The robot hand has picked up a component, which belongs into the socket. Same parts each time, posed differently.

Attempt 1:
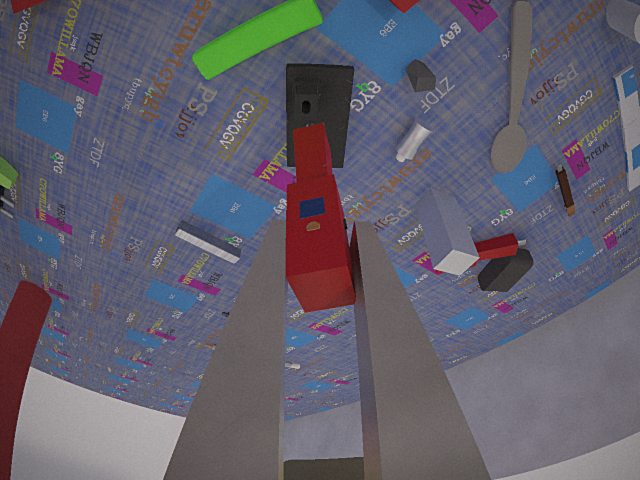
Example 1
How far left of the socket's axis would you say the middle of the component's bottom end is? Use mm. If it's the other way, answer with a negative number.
-2.7

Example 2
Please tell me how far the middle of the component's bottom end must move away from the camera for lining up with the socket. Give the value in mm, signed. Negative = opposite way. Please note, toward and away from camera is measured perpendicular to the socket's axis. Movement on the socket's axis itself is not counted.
-4.1

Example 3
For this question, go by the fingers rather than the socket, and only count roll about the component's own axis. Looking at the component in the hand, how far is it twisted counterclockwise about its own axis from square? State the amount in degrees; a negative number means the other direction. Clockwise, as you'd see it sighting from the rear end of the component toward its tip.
16

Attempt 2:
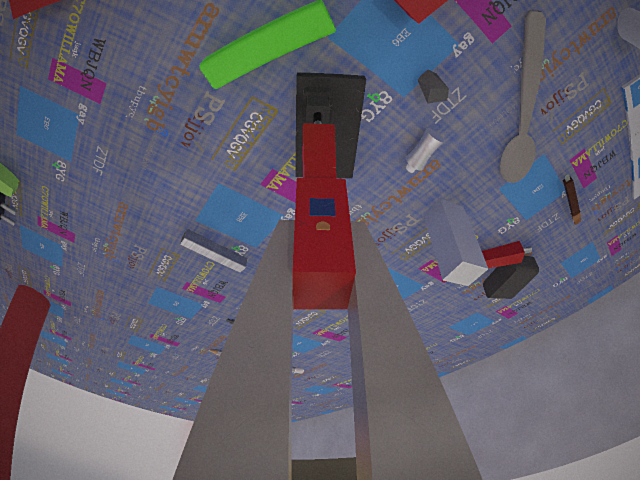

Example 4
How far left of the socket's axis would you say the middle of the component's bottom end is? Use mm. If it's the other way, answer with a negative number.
0.0

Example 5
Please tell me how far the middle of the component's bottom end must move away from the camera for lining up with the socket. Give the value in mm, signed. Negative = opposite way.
0.0

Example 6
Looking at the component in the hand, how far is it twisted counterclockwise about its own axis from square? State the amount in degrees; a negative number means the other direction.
0

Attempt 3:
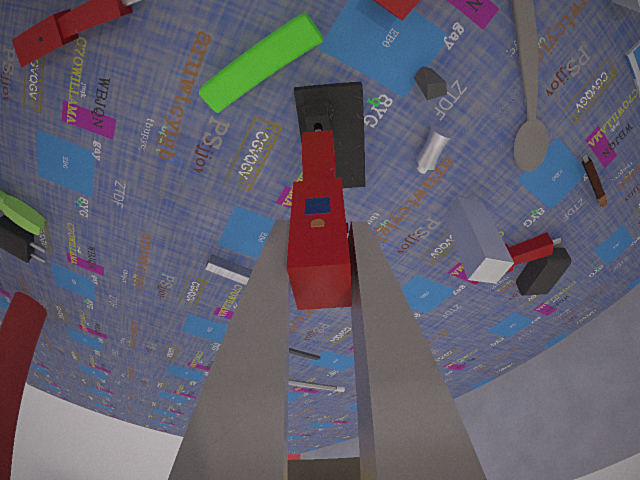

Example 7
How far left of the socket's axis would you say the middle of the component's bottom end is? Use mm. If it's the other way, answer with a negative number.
-0.1

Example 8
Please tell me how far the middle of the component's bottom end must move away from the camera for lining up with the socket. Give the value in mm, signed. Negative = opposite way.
0.0

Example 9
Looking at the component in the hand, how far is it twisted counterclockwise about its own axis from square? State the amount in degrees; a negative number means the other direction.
8

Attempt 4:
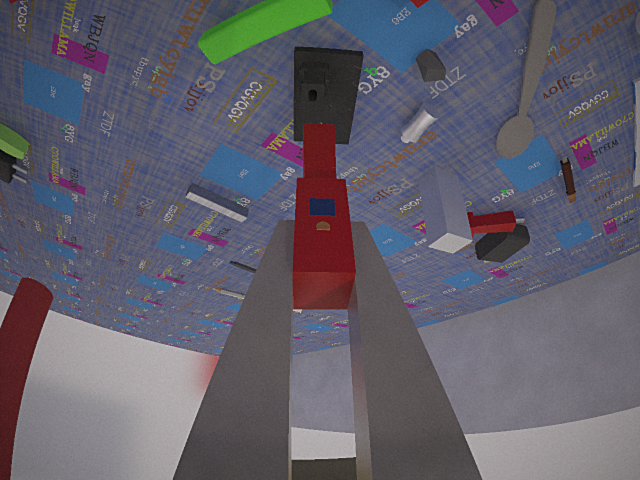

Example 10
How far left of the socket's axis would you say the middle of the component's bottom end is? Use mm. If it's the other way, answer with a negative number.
-3.6

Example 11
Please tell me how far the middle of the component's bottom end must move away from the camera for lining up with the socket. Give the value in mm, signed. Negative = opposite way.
-3.3

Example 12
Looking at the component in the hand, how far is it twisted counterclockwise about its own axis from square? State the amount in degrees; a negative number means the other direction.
0

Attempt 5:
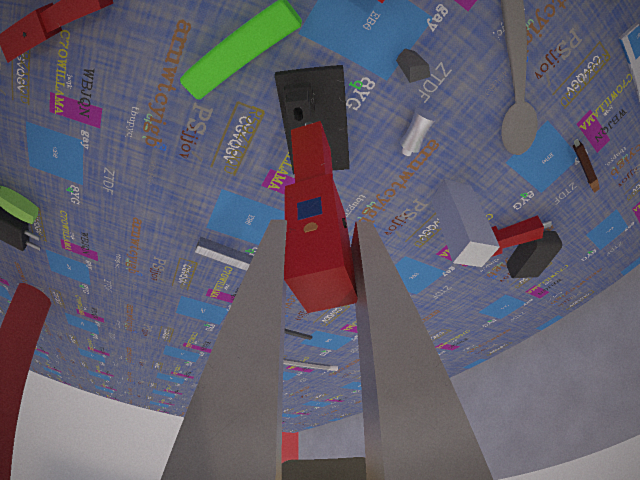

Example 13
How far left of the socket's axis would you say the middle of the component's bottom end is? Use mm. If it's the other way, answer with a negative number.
-5.9

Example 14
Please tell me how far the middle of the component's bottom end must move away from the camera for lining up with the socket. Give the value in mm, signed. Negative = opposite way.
-1.4

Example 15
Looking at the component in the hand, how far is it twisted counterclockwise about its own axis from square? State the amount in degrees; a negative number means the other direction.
20
